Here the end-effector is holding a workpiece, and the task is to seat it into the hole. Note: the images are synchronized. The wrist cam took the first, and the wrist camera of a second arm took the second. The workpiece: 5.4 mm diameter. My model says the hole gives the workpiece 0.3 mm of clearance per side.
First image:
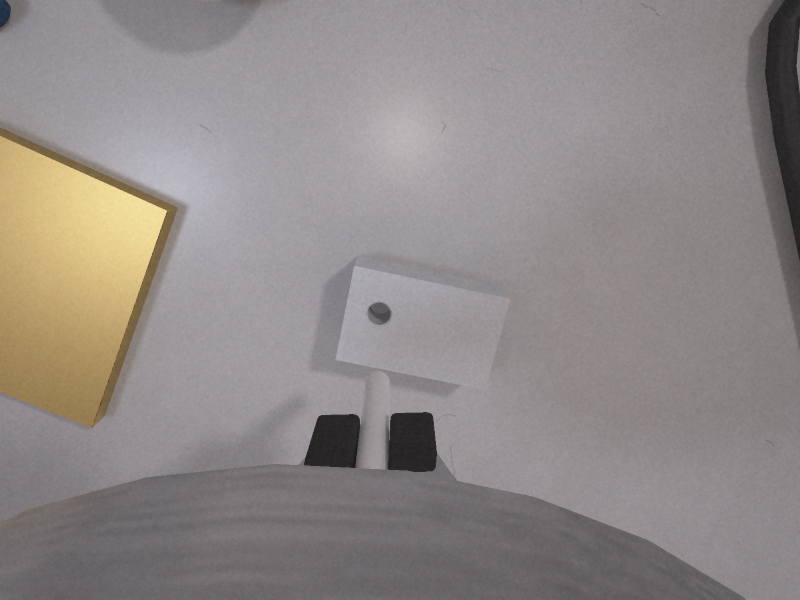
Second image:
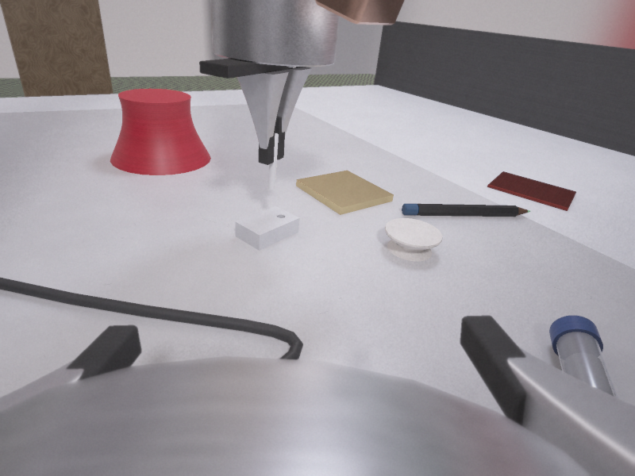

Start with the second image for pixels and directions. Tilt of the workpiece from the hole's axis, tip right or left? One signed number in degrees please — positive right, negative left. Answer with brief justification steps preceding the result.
Tip at (271, 188)
10 mm back along its center line: (272, 175)
If it were straight, that would be at (271, 175)
The difference has a component of 0.3 px right
At about 1.41 px/mm, that's 0.3 / 1.41 = 0.2 mm
Its back end leans asin(0.2 / 10) = 1° that way, so its tip points left
Final answer: -1

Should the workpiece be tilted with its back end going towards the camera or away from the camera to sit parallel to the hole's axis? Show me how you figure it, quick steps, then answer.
Tip at (271, 188)
10 mm back along its center line: (272, 175)
If it were straight, that would be at (271, 175)
The difference has a component of 0.2 px towards the camera
At about 0.52 px/mm, that's 0.2 / 0.52 = 0.4 mm
Its back end leans asin(0.4 / 10) = 2° that way, so its tip points away from the camera
Final answer: Away

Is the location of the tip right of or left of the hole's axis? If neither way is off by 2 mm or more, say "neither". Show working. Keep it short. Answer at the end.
Tip at (271, 188), hole at (281, 215)
Gap along the axis ≈ 20.0 mm
Pushed straight in, it lands at (270, 212)
Its miss has a component of 10.7 px left
Scale that way ≈ 1.34 px/mm
Offset = 10.7 / 1.34 = 8.0 mm
Final answer: Left

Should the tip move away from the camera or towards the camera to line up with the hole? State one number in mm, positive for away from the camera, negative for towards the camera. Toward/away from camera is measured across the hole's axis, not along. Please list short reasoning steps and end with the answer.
The second image: tip at (271, 188), hole at (281, 215)
The first image: tip at (377, 381), hole at (378, 314)
Let g be the gap along the axis, d the offset away from the second image's camera, and s the offset to the right in the second image
s ≈ -8.0 mm
In the second image it looks 19.8 mm out along the axis: 0.89 g + 0.46 d + 0.01 s = 19.8
In the first image it looks 1.7 mm across the axis (right is positive): -0.76 d - 0.65 s = 1.7
Solving: g = 20.0 mm, d = 4.6 mm
Final answer: -4.6
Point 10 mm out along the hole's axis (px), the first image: (377, 327)
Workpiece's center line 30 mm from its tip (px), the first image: (373, 451)
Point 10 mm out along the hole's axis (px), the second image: (281, 203)
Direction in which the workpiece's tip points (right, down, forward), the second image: [-0.12, 0.84, 0.53]
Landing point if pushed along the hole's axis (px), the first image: (380, 348)

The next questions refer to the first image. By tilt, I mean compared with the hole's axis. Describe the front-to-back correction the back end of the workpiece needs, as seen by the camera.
Leaning away from the camera

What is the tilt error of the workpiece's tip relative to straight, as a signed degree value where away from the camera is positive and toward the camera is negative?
+3°

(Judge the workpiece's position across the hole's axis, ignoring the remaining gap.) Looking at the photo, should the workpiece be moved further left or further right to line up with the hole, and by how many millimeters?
Further left, 1.5 mm

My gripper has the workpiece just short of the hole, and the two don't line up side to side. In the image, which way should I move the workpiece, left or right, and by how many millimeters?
Left, 1.5 mm
